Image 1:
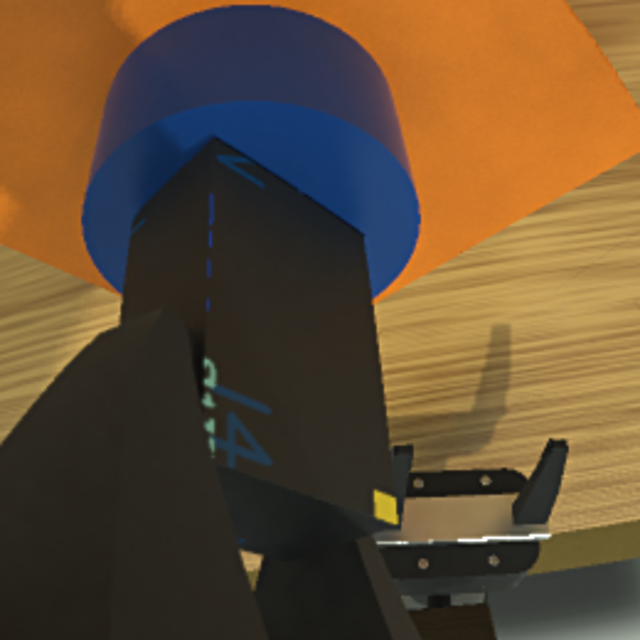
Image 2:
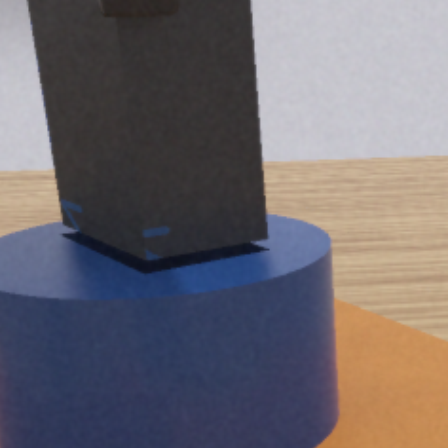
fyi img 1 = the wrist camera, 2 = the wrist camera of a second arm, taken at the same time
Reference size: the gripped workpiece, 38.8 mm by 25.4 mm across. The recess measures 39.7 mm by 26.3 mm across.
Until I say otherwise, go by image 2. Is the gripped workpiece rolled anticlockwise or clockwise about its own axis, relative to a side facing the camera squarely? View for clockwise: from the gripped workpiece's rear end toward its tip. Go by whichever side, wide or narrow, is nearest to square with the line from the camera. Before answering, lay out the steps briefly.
Across its tip, its midline runs from [102, 241] to [218, 222]
Square to the camera, that would run from [96, 236] to [226, 228]
So it's rolled about 25° anticlockwise
Final answer: anticlockwise

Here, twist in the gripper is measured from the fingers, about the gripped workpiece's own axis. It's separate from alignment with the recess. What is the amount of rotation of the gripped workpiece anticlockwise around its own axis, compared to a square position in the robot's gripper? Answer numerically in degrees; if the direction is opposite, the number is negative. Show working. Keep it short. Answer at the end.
Across its tip, its midline runs from [102, 241] to [218, 222]
Square in the fingers, that would run from [96, 237] to [225, 226]
So it's rolled about 19° anticlockwise
Final answer: 19

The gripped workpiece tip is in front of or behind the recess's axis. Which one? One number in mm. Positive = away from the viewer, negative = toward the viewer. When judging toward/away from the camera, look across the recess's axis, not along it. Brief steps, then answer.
Image 2: tip at [162, 232], recess at [161, 242]
Image 1: tip at [250, 224], recess at [251, 223]
Let g be the gap along the axis, d the offset away from image 2's camera, and s the offset to the right in image 2
s ≈ 0.4 mm
In image 2 it looks 1.9 mm out along the axis: 0.97 g + 0.23 d = 1.9
In image 1 it looks 0.1 mm out along the axis: 0.72 g - 0.64 d - 0.28 s = 0.1
Solving: g = 1.6 mm, d = 1.5 mm
Final answer: 1.5

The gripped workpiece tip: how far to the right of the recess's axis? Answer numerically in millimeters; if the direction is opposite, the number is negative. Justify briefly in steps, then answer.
Tip at [162, 232], recess at [161, 242]
Gap along the axis ≈ 1.6 mm
Pushed straight in, it lands at [163, 240]
Its miss has a component of 2.1 px to the right
Scale that way ≈ 5.13 px/mm
Offset = 2.1 / 5.13 = 0.4 mm
Final answer: 0.4

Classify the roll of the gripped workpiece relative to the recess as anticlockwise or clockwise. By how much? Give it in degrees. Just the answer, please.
0°

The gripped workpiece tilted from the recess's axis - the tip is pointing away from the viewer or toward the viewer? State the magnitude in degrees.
0°

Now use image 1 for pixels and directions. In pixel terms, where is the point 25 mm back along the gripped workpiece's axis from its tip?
[251, 324]

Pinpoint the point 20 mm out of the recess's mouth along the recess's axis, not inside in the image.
[252, 301]

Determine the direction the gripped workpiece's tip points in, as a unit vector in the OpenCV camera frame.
[0.00, -0.90, 0.44]

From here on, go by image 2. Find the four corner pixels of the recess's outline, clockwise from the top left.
[58, 234], [175, 216], [271, 249], [144, 274]

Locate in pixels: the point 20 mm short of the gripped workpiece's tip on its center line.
[150, 127]

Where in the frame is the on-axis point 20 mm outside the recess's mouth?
[148, 137]

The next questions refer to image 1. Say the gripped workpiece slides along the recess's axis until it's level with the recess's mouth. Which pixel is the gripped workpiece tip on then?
[250, 218]

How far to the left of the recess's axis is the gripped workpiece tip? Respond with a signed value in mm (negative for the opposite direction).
0.2
